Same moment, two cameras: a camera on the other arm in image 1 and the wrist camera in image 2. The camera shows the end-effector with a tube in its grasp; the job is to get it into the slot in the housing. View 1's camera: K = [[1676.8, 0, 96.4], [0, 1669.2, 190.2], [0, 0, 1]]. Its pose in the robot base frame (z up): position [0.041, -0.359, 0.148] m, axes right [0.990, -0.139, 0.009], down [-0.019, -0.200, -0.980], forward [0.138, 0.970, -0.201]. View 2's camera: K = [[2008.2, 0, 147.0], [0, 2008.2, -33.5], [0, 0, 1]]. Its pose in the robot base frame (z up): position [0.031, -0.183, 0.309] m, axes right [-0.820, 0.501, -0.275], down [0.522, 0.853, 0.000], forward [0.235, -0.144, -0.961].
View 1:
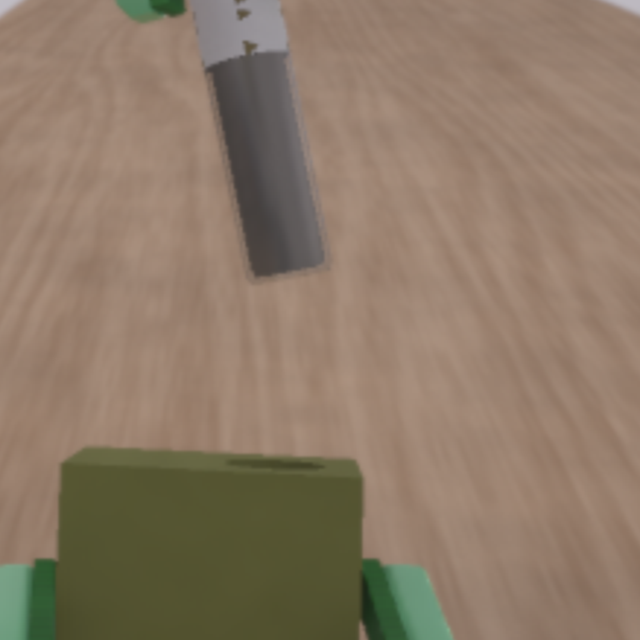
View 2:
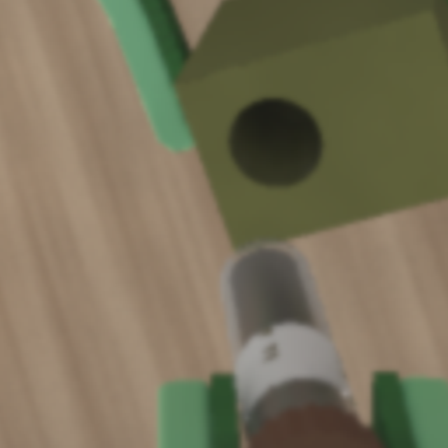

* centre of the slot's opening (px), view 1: (274, 464)
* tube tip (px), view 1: (290, 277)
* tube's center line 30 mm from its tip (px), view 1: (239, 23)
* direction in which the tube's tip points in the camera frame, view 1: [0.19, 0.98, -0.10]
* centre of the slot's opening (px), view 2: (275, 143)
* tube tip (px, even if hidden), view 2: (266, 281)
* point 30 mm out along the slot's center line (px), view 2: (237, 243)
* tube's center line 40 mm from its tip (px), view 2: (305, 441)
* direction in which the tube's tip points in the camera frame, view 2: [-0.03, -0.19, 0.98]
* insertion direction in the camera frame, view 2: [0.19, -0.26, 0.95]
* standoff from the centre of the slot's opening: 20.4 mm
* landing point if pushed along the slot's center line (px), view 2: (289, 210)
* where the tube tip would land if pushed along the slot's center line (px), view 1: (285, 458)

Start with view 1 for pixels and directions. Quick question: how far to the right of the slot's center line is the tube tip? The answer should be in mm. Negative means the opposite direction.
1.1

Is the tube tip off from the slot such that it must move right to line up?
no

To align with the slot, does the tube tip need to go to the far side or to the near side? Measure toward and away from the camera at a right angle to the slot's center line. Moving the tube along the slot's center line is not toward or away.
near side

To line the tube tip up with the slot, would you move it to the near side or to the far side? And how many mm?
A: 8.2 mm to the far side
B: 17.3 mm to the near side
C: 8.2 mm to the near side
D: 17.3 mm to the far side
C

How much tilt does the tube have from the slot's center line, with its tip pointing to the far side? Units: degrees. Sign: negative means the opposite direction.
-0.5

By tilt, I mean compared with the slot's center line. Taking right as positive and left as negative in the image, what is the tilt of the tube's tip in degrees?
13.1°

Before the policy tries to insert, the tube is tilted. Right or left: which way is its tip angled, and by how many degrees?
Right, 13.1 degrees
